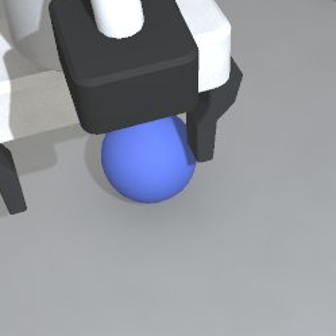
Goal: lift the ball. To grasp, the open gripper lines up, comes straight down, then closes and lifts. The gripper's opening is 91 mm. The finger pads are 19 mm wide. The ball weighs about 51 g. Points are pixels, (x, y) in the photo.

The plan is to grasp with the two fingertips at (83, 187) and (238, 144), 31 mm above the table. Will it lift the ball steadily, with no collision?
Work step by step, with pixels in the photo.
Way in: clear.
The fingers overlap it by 23 mm from their tips.
Width at the pads: 51 mm
Once gripped, the pads press on it about 20° from head-on.
Weight: about 51 g
Center of mass: (149, 155), 14 mm horizontally from the middle of where it's gripped
The pads can hold that.
Answer: Yes.
